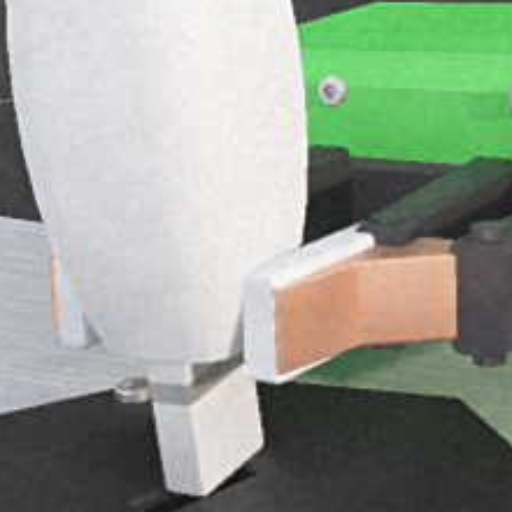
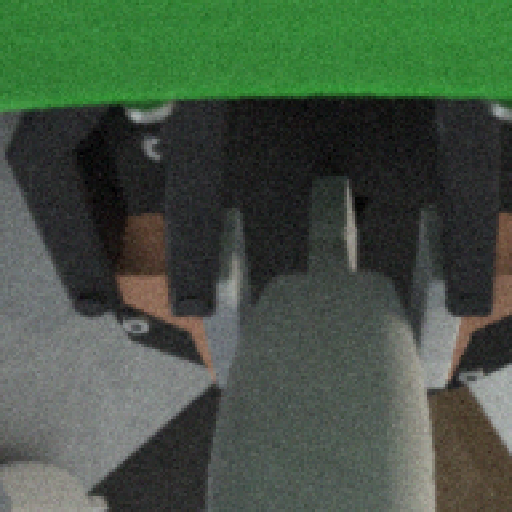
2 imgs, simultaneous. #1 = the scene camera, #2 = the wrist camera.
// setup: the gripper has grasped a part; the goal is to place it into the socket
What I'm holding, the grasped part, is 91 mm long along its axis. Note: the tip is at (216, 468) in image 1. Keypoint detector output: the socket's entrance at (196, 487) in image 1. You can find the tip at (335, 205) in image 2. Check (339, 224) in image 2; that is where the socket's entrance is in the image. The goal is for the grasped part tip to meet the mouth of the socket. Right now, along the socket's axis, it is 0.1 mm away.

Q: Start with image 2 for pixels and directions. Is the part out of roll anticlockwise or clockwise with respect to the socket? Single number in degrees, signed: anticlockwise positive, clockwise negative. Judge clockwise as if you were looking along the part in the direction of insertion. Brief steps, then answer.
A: Across its tip, its midline runs from (320, 206) to (351, 204)
Matched to the socket, that would run from (320, 202) to (350, 208)
So it's rolled about 23° anticlockwise
=> 23
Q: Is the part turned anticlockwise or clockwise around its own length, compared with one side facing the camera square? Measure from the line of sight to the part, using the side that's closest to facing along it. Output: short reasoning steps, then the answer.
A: Across its tip, its midline runs from (320, 206) to (351, 204)
Square to the camera, that would run from (320, 205) to (351, 206)
So it's rolled about 8° anticlockwise
=> Anticlockwise
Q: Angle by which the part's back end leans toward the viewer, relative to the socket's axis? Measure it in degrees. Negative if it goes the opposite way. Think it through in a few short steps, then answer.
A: Tip at (335, 205)
50 mm back along its center line: (328, 466)
If it were straight, that would be at (328, 466)
The difference has a component of 0.0 px toward the viewer
At about 2.22 px/mm, that's 0.0 / 2.22 = 0.0 mm
Its back end leans asin(0.0 / 50) = 0° that way
=> 0
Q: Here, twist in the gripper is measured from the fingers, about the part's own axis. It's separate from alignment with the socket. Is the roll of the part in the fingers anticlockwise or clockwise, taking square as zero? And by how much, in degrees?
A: 7 deg anticlockwise
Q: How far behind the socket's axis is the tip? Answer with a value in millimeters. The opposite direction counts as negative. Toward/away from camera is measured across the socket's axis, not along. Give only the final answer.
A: -5.8
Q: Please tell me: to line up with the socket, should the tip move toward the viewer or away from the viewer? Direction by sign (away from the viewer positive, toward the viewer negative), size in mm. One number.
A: 5.8
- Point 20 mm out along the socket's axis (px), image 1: (175, 357)
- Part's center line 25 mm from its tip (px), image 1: (191, 307)
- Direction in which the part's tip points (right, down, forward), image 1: [0.20, 0.92, 0.33]
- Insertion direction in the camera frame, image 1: [0.20, 0.92, 0.33]
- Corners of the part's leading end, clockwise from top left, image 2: (313, 177), (346, 175), (355, 231), (326, 233)
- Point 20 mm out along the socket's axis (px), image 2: (337, 315)
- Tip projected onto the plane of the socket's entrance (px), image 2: (335, 205)
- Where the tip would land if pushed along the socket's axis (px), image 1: (216, 469)
